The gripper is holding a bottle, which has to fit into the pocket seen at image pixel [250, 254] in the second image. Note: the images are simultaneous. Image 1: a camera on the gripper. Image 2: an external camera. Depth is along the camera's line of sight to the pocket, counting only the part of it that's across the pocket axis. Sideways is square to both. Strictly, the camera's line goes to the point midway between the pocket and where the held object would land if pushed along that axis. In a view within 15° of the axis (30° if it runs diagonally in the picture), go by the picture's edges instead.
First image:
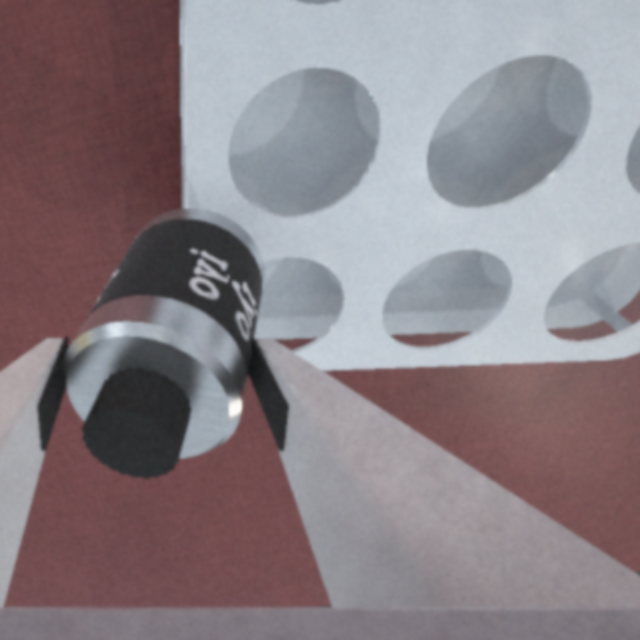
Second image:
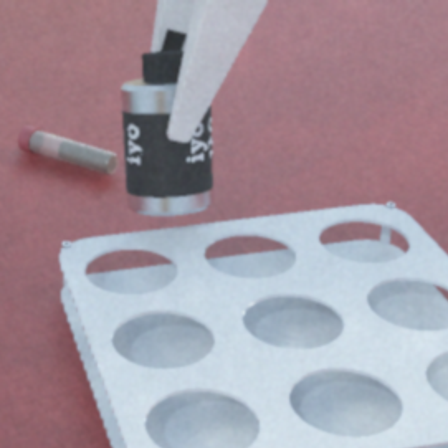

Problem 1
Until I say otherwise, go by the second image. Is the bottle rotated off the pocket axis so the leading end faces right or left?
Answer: Right
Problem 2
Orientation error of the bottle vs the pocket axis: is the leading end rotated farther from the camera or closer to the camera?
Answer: Closer
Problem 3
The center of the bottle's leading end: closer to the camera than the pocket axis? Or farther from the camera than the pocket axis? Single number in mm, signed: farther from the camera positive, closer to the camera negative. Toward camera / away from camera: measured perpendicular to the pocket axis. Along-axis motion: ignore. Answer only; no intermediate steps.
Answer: 20.0
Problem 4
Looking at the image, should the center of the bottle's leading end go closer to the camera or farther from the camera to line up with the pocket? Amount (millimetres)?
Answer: Closer, 20.0 mm
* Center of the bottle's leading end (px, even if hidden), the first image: (196, 268)
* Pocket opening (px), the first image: (303, 149)
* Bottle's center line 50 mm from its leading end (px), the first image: (154, 380)
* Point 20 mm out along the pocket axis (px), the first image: (322, 176)
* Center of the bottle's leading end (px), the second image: (170, 206)
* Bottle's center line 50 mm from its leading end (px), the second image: (165, 97)
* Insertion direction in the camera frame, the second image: [0.01, 0.79, 0.61]
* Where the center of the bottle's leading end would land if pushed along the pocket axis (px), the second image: (169, 230)
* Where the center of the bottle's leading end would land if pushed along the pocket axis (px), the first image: (193, 247)
